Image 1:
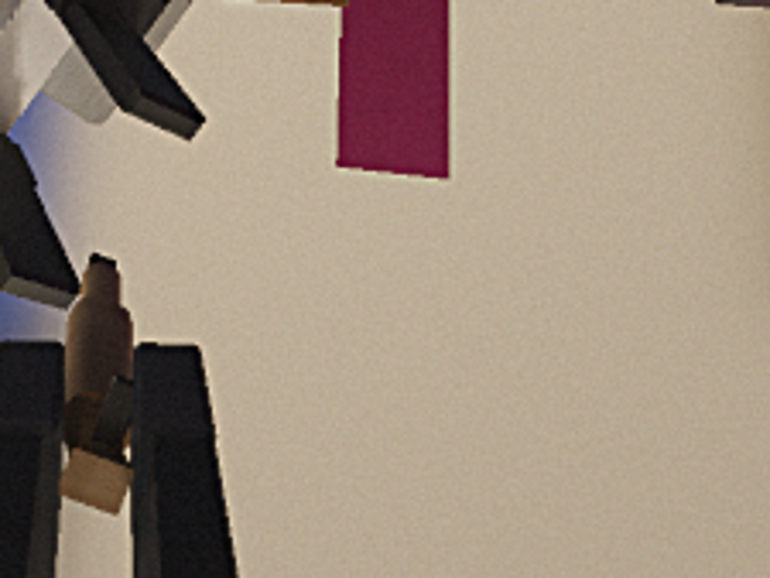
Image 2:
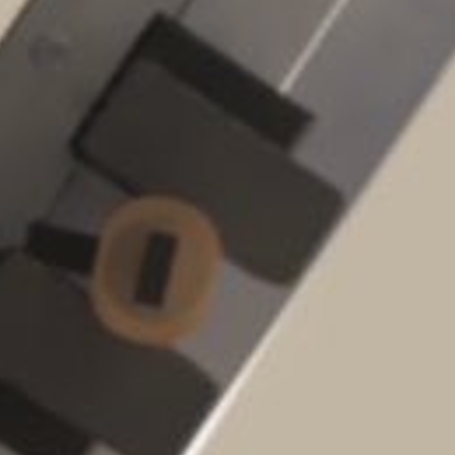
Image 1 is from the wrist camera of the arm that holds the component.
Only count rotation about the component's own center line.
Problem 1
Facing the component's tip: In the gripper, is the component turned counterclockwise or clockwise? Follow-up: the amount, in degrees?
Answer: Counterclockwise, 20 degrees
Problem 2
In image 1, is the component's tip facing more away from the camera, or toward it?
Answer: Away
